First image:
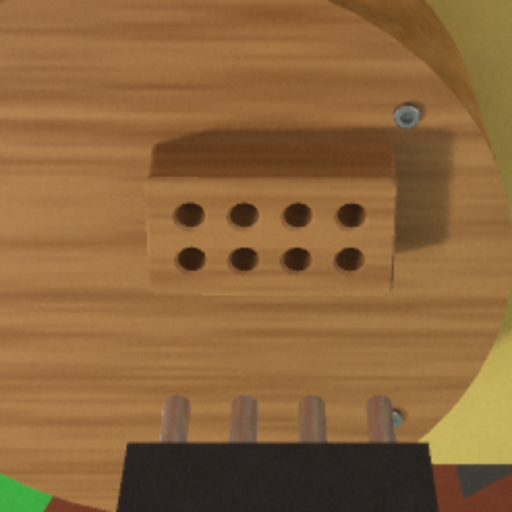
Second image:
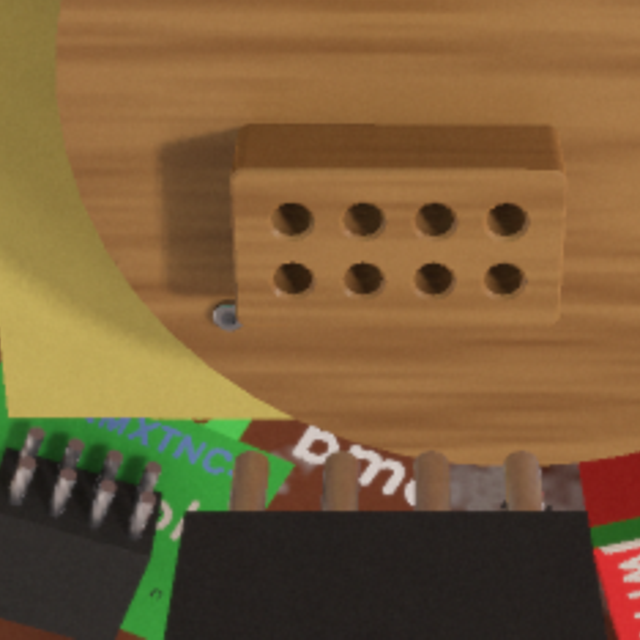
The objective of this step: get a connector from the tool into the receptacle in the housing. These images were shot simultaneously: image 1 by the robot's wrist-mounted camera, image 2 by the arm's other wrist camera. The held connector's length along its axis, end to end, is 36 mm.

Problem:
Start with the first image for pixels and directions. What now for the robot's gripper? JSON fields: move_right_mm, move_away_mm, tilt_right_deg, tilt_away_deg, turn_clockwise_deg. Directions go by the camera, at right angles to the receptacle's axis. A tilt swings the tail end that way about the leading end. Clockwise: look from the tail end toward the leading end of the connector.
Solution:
{"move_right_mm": -1.2, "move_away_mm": -0.1, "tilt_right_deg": 0, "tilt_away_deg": 0, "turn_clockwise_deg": 0}
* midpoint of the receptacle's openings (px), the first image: (271, 239)
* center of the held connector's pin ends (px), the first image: (278, 430)
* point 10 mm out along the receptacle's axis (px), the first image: (270, 283)
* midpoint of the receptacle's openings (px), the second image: (398, 252)
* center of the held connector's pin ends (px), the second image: (386, 498)
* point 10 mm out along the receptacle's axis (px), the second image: (398, 309)
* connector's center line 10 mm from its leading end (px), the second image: (385, 588)
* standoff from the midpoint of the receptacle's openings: 37 mm
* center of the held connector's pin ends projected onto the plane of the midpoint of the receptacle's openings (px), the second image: (387, 251)
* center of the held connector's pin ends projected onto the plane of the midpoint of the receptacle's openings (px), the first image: (279, 239)
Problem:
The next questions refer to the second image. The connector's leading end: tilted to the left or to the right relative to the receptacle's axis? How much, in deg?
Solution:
0°
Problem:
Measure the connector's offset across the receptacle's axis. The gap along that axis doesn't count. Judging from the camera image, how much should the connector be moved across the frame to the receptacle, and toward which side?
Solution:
1 mm toward the right
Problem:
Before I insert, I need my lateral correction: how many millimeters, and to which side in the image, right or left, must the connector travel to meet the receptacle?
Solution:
1 mm, right
